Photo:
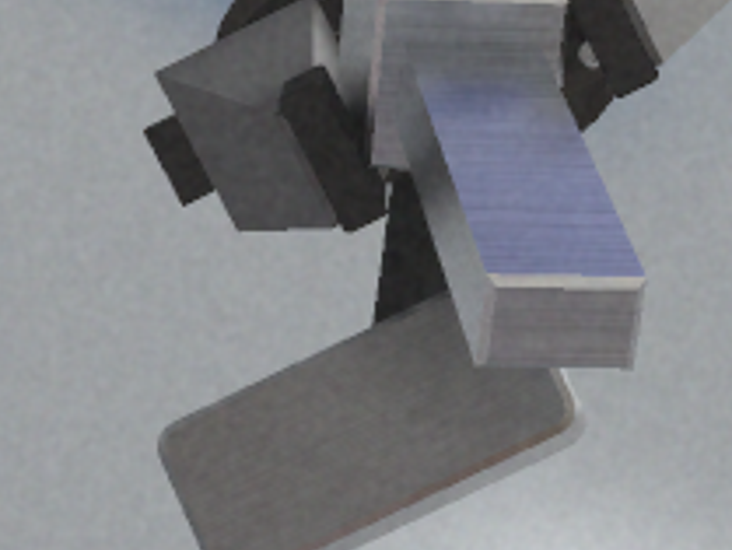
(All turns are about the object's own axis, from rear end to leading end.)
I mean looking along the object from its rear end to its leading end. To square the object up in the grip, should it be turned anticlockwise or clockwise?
Clockwise
